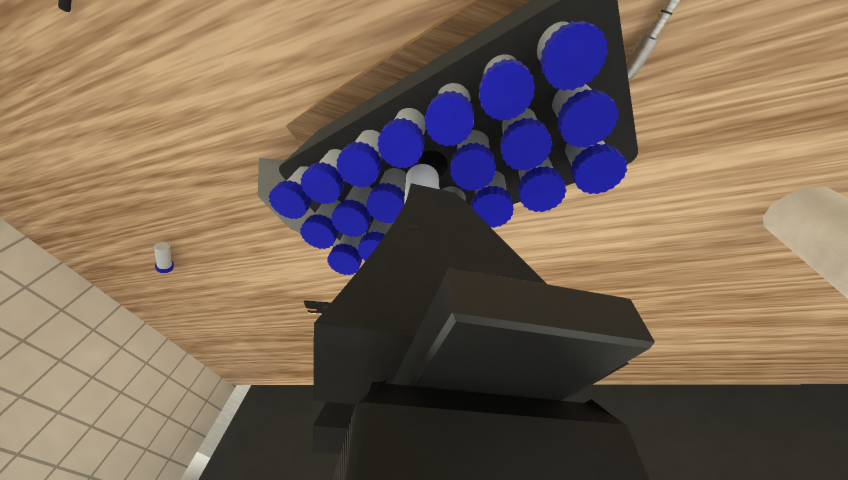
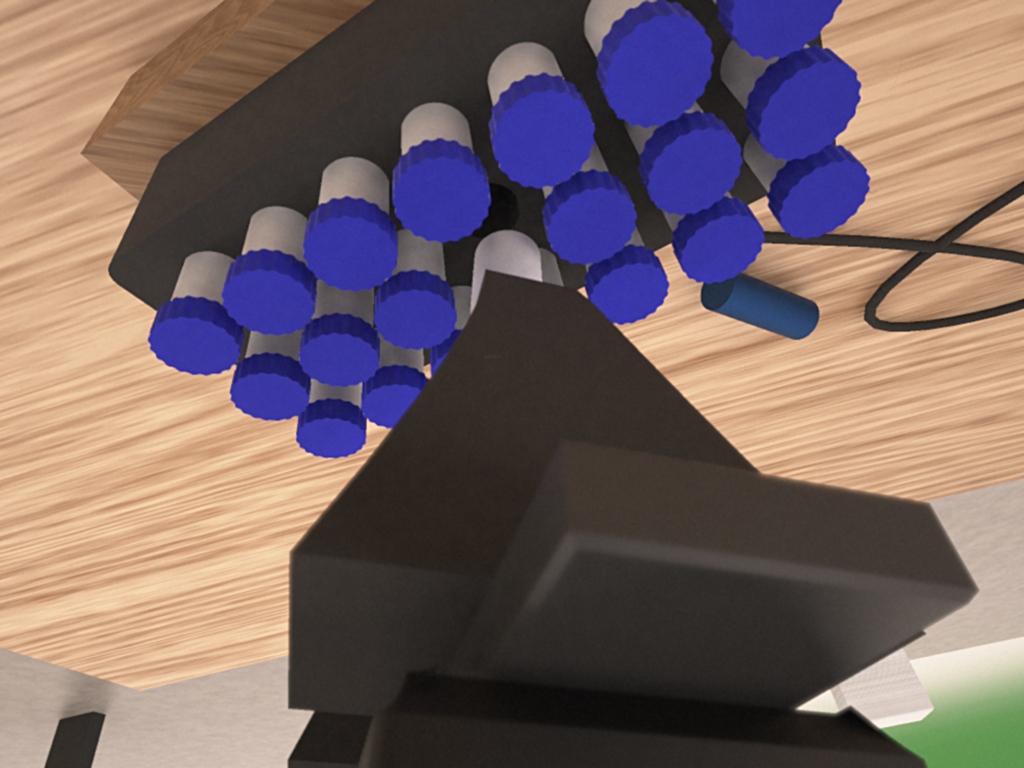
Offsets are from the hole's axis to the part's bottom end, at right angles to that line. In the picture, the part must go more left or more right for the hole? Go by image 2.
More left

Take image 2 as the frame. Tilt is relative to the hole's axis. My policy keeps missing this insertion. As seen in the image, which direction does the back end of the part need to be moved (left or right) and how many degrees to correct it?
Right, 7 degrees

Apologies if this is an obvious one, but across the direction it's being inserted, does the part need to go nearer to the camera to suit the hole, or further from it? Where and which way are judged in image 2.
nearer

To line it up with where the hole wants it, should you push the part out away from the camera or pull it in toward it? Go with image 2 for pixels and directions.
Pull in

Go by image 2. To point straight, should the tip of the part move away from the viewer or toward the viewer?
toward

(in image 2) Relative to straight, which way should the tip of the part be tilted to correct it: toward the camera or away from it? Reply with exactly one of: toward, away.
toward
